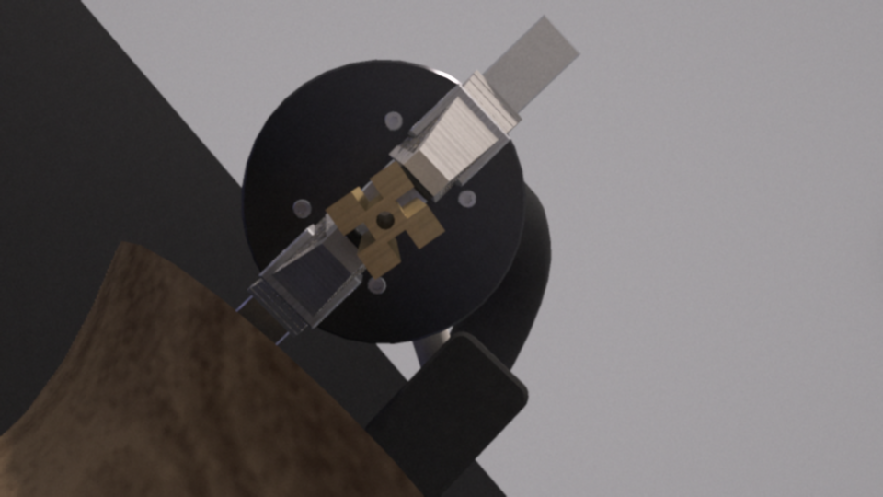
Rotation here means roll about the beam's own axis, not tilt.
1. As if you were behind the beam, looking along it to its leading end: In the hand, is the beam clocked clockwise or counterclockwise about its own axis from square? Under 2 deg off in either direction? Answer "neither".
Counterclockwise
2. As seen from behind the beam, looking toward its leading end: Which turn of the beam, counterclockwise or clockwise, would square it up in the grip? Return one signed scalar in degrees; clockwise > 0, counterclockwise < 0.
9
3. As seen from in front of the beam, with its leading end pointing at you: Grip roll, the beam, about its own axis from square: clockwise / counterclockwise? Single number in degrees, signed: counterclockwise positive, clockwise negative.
-9
